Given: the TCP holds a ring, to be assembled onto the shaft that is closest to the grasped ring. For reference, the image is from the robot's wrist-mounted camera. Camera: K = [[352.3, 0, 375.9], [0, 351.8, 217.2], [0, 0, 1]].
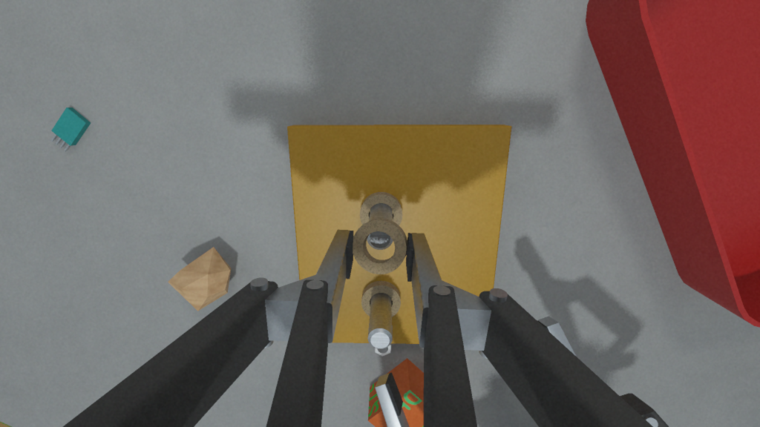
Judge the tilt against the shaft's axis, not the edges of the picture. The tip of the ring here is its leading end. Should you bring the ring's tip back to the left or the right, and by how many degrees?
The left, 11°
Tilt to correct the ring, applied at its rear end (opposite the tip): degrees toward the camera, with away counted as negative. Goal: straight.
-11°
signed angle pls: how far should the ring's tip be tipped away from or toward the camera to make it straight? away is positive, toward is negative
-11°
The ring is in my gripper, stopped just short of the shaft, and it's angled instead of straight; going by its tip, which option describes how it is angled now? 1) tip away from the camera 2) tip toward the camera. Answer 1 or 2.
1
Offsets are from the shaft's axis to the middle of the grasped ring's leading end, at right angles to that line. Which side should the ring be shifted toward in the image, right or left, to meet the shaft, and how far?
Left, 0.7 mm
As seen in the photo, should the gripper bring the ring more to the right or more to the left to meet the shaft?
It should bring it more to the left.
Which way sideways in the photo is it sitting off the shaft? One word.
right
